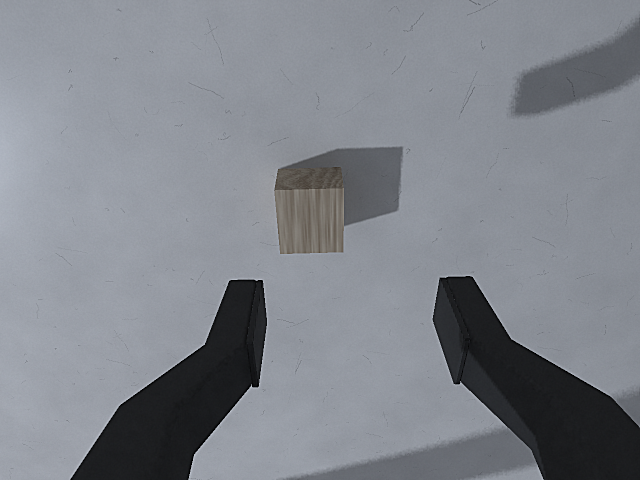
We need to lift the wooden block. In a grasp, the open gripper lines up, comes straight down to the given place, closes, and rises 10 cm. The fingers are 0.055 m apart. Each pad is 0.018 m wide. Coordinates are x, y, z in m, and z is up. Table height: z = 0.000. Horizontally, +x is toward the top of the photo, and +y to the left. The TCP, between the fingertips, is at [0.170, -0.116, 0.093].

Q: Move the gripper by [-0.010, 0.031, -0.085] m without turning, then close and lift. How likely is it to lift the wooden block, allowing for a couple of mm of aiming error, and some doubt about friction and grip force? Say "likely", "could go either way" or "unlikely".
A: unlikely

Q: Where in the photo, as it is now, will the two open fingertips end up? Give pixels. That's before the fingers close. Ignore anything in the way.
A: [221, 205] and [331, 204]

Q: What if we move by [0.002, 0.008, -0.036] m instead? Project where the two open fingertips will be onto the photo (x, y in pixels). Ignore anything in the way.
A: [254, 236] and [395, 234]

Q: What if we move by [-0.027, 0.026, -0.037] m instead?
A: [216, 294] and [345, 292]
